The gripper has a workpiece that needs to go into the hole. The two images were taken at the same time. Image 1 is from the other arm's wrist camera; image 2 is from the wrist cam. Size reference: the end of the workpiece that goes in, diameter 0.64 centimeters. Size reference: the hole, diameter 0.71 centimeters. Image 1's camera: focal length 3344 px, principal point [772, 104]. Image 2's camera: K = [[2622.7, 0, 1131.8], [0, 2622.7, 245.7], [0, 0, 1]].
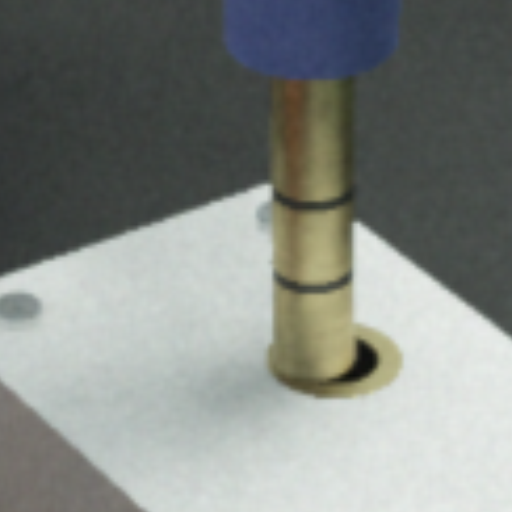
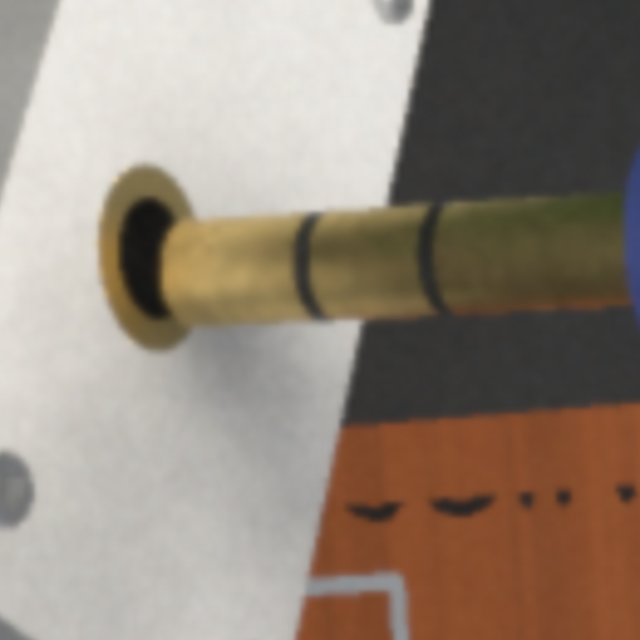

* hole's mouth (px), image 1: [334, 359]
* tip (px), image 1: [313, 366]
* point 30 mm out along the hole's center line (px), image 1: [349, 30]
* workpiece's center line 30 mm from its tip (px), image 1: [312, 36]
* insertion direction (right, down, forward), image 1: [-0.10, 0.86, 0.50]
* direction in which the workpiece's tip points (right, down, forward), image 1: [-0.07, 0.86, 0.51]
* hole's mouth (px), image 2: [152, 258]
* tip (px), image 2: [176, 274]
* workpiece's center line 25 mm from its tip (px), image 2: [582, 251]
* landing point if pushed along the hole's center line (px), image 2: [172, 275]
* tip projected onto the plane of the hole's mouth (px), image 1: [313, 368]

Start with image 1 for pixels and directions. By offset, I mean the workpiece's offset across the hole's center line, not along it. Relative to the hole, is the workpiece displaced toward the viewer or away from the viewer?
Toward the viewer

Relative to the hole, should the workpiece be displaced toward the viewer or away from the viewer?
Away from the viewer

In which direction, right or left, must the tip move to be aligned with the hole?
right

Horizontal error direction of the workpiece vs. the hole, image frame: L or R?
L

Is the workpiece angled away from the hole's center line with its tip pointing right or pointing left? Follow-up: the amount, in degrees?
right, 2 deg

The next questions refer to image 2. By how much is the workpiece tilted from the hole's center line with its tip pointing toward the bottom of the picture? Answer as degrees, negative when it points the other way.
-2
